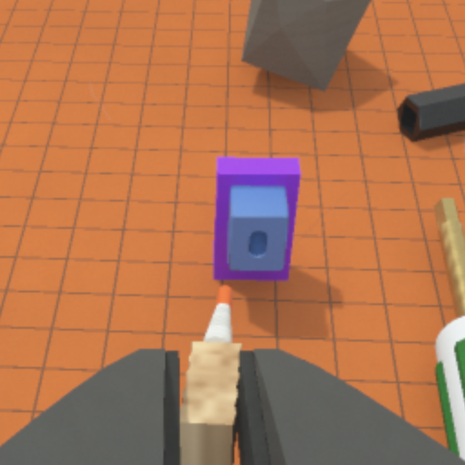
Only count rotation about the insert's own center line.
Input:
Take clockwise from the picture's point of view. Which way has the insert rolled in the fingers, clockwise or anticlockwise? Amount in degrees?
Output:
0°
